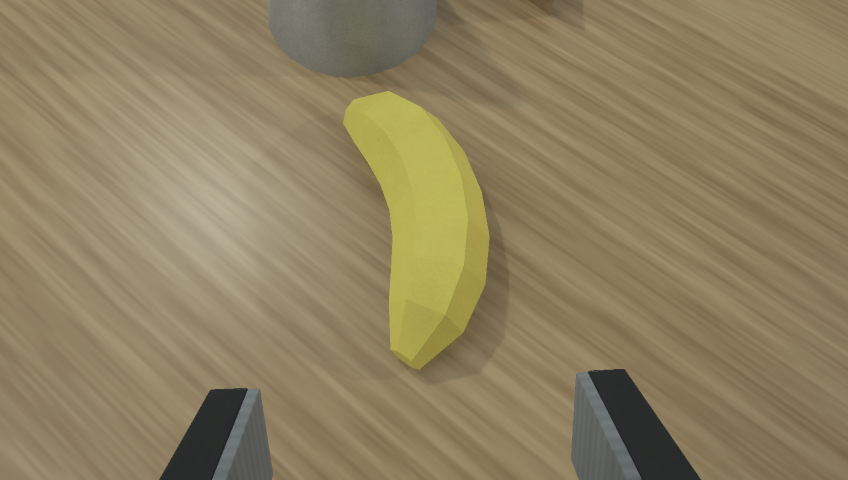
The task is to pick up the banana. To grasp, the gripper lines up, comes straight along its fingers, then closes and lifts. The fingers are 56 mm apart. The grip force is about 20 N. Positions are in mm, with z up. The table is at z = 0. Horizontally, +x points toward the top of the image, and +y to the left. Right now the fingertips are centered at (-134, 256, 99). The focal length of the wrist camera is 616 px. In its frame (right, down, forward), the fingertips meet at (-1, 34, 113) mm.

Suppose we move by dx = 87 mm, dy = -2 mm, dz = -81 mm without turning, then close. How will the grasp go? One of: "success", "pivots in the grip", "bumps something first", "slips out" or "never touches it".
success

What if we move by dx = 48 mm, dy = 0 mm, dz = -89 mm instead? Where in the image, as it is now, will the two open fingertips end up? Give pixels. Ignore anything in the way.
(341, 318) and (503, 310)

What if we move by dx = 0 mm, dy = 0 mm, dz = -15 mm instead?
(282, 440) and (555, 426)

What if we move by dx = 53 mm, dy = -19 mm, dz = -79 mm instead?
(394, 295) and (560, 287)

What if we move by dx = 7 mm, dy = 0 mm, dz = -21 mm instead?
(292, 409) and (549, 396)
